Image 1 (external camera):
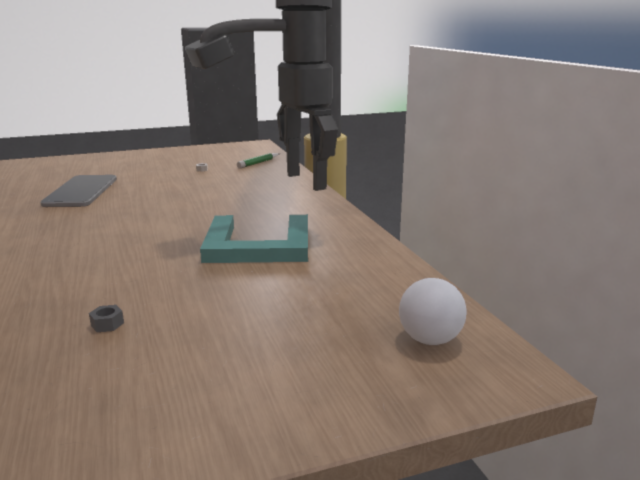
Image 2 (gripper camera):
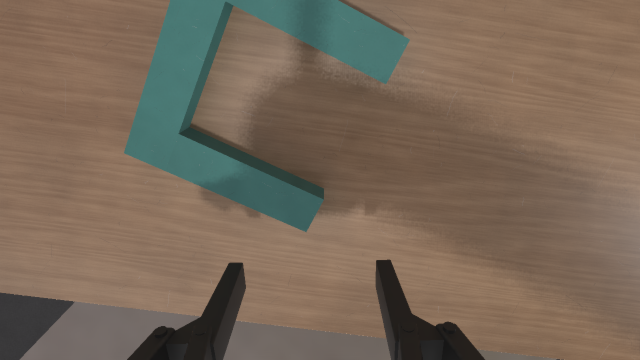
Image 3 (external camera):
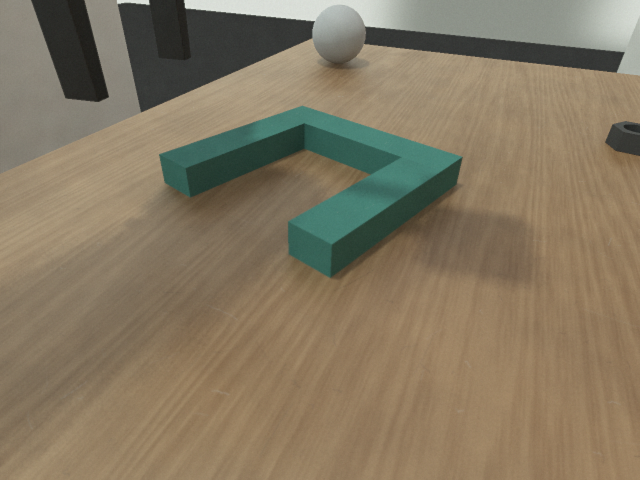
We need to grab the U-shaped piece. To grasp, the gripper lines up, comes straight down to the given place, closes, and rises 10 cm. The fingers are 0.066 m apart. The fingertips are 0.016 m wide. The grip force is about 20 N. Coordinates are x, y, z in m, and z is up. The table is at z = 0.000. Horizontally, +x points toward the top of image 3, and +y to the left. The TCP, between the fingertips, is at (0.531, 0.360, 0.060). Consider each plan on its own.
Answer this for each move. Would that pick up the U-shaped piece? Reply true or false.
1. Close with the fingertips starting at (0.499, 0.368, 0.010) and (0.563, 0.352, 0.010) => false
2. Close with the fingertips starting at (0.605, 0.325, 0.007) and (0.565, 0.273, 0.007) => true
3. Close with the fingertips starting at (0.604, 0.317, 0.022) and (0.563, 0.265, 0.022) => false
